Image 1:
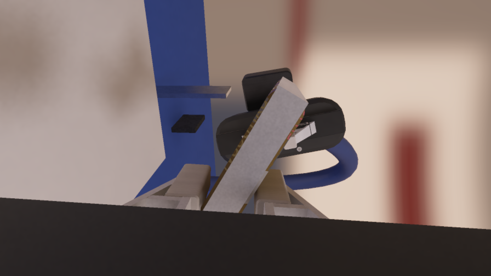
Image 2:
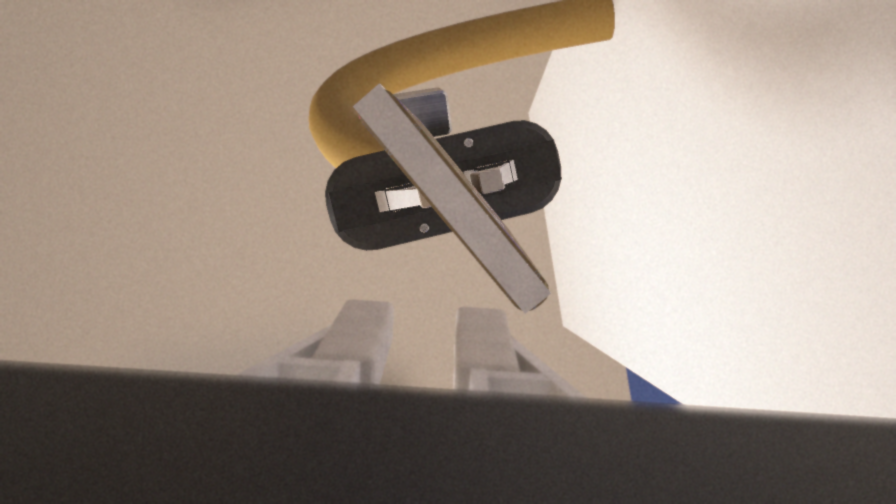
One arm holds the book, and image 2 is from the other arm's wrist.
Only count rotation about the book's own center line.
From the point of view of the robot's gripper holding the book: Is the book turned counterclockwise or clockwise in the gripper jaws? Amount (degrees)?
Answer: clockwise, 26.7 degrees

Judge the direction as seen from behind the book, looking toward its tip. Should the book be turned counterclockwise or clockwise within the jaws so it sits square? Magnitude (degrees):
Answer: counterclockwise, 26.7 degrees

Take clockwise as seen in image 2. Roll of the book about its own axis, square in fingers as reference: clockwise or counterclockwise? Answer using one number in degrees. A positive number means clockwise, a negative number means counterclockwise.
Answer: -26.7

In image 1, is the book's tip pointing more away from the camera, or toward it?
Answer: away
